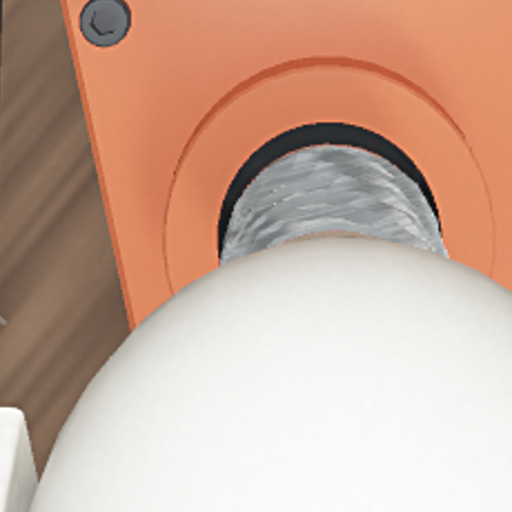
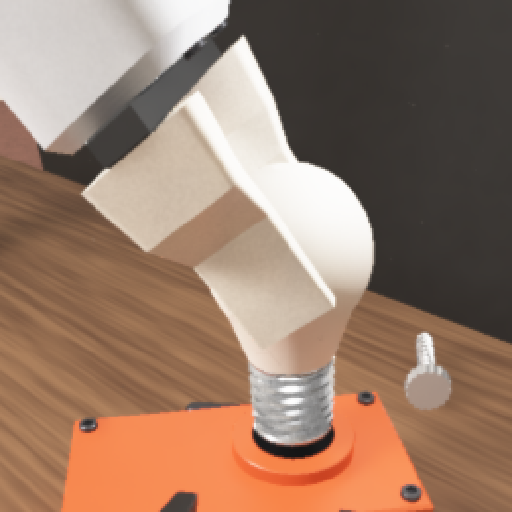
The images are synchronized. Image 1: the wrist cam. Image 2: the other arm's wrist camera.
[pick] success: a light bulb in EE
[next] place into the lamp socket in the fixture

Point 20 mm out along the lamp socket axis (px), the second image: [293, 380]
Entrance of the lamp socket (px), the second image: [293, 432]
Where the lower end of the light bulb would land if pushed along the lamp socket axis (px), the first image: [330, 238]
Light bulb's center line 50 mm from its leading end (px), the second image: [288, 273]
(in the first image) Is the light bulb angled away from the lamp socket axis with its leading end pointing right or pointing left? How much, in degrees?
Right, 1 degree
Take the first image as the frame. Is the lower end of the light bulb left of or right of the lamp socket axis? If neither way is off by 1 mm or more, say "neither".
neither
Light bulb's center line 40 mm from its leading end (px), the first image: [343, 472]
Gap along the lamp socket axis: 3.7 mm
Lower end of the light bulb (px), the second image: [293, 423]
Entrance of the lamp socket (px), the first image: [329, 238]
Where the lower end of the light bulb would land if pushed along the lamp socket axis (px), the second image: [293, 432]
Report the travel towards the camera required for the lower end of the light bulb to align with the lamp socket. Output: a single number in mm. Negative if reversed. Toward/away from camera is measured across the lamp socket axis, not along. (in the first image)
0.0
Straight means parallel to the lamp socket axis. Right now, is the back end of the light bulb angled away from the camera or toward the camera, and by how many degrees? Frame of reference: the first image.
Away from the camera, 2 degrees
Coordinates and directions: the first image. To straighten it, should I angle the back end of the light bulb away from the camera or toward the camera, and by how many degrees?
Toward the camera, 2 degrees
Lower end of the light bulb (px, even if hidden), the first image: [331, 250]
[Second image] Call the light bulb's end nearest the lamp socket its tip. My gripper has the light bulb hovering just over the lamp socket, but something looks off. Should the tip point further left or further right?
Further left.
